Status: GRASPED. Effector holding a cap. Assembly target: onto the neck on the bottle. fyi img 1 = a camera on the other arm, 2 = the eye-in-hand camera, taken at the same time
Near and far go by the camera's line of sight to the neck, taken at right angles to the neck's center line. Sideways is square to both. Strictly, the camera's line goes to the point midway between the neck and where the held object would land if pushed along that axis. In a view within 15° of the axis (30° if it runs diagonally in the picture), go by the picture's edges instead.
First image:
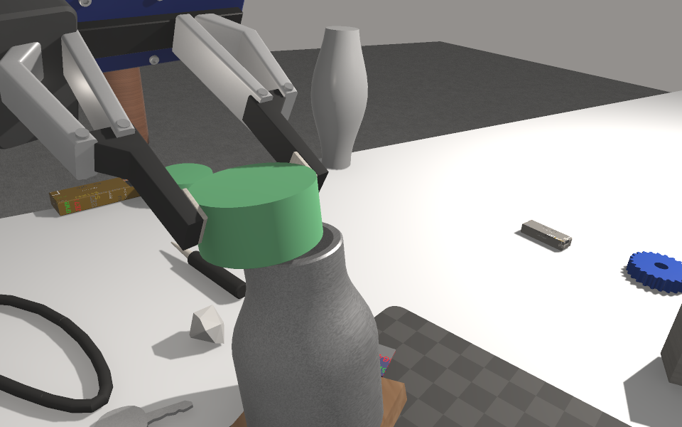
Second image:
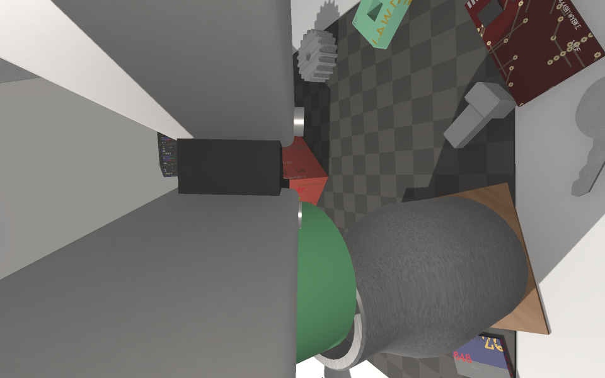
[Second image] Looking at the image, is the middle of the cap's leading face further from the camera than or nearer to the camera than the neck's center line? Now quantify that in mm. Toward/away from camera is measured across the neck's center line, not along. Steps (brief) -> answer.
The second image: leading end at [304, 272], neck at [318, 306]
The first image: leading end at [261, 238], neck at [291, 240]
Let g be the gap along the axis, d the offset away from the second image's camera, and s the offset downward in the second image
s ≈ -12.8 mm
In the second image it looks 0.9 mm out along the axis: 0.82 g + 0.57 d + 0.04 s = 0.9
In the first image it looks -11.9 mm across the axis (right is positive): 0.92 d + 0.39 s = -11.9
Solving: g = 6.9 mm, d = -7.5 mm
Final answer: Nearer, 7.5 mm
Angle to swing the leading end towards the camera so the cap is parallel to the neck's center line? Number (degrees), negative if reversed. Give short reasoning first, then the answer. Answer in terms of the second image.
If it were straight, the cap would be seen about 56° from end-on
It's seen about 56° from end-on
Its back end leans 56 - 56 = 0°
Final answer: 0
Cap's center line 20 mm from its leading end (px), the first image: [254, 193]
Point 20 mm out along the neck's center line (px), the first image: [285, 197]
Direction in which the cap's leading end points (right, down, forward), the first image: [0.09, 0.92, 0.39]
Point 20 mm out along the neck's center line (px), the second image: [272, 323]
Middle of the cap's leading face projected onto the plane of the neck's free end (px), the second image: [319, 268]
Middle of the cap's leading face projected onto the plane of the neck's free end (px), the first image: [264, 253]
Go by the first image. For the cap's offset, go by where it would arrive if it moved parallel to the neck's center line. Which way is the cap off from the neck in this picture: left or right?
left
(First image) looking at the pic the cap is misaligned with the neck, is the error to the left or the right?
to the left
